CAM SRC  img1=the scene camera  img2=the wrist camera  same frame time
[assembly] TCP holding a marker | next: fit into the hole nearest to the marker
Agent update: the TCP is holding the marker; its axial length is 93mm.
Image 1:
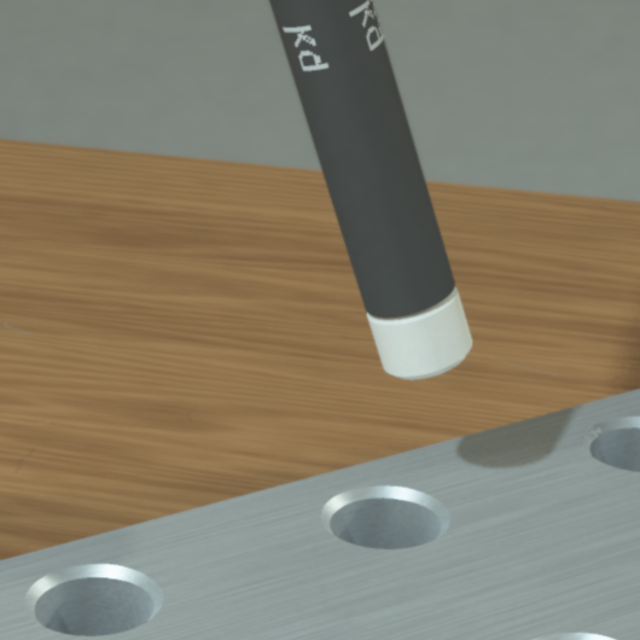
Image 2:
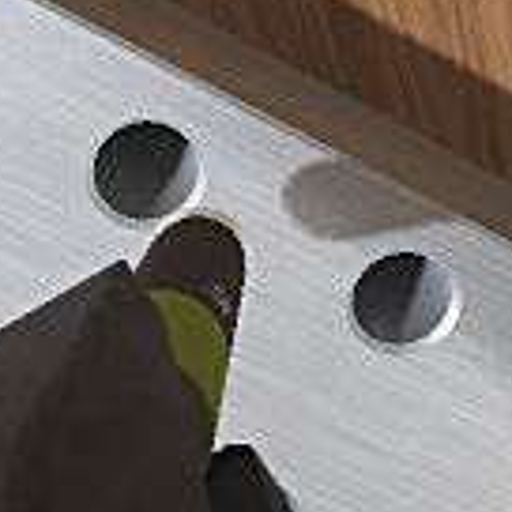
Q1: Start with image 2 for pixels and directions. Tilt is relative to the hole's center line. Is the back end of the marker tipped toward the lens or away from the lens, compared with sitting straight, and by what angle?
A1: Toward the lens, 16°

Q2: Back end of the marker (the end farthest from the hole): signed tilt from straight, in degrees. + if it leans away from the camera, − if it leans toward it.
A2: -16°

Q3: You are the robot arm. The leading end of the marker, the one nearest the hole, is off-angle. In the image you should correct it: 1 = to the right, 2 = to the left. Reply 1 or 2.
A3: 2

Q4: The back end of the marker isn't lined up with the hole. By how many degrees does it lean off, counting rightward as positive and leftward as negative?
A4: -6°

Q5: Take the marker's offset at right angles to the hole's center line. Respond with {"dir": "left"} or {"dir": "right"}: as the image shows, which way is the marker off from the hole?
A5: {"dir": "right"}

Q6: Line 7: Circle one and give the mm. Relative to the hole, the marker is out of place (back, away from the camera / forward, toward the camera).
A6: Back, away from the camera, 3 mm

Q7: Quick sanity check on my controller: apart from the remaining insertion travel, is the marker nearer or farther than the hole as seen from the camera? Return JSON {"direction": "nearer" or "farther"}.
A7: {"direction": "farther"}
